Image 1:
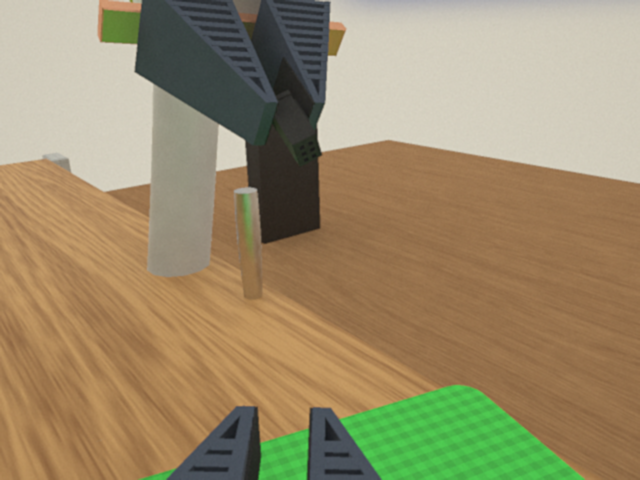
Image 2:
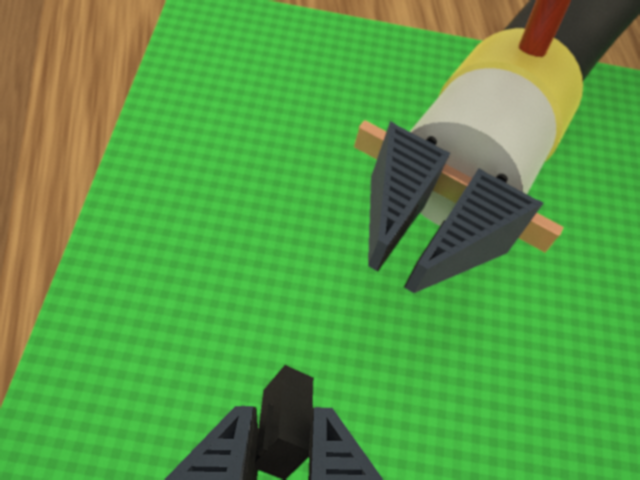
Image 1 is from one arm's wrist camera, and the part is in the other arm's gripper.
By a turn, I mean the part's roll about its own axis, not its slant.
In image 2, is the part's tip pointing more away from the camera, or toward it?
Away
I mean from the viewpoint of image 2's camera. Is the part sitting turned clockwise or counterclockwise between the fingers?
Clockwise
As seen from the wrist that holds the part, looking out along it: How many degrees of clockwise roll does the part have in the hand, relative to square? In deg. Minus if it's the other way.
32
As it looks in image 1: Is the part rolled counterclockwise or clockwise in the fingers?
Counterclockwise
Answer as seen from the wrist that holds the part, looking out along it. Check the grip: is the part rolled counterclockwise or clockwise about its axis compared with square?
Clockwise
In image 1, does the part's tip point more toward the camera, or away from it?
Toward
